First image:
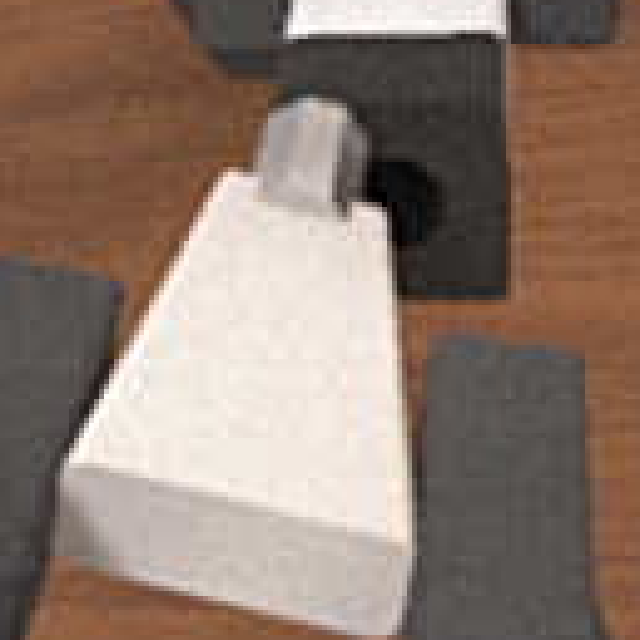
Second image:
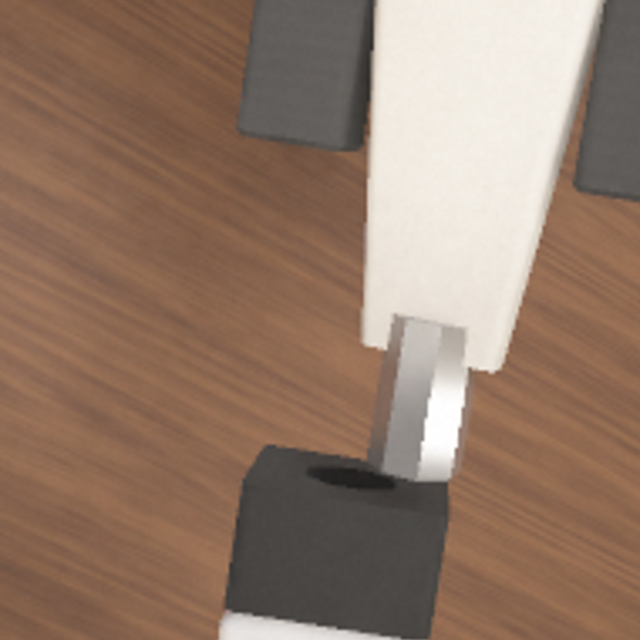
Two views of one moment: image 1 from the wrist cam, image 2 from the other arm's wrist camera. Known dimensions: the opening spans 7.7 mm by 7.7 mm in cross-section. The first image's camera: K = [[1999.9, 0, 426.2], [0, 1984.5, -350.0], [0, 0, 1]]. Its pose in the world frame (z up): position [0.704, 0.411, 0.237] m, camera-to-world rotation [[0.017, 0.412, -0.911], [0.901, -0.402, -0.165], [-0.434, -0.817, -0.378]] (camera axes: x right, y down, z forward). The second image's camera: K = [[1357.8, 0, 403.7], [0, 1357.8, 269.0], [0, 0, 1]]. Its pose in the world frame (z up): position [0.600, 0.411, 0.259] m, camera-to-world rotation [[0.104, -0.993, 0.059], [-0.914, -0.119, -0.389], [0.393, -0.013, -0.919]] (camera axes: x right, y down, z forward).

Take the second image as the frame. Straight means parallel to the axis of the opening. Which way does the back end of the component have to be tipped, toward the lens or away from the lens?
Away from the lens
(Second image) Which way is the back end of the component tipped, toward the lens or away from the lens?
Toward the lens
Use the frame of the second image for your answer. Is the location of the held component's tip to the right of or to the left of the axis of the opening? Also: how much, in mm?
5.0 mm right
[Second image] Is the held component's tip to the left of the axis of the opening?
no
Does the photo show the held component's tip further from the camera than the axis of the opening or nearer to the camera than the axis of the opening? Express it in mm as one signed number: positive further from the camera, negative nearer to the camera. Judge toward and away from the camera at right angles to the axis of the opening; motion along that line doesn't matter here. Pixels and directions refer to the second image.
-6.9
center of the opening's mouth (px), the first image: (391, 204)
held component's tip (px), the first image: (313, 145)
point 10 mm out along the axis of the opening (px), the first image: (382, 287)
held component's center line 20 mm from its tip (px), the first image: (281, 306)
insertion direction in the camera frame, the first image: [0.04, -0.30, 0.95]
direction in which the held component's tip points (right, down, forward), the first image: [0.04, -0.25, 0.97]
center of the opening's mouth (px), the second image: (351, 477)
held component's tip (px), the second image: (413, 468)
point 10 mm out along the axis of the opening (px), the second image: (368, 363)
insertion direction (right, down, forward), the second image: [-0.15, 0.99, 0.06]
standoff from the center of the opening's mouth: 3.1 mm
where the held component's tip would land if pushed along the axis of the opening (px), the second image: (407, 505)
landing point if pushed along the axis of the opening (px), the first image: (317, 121)
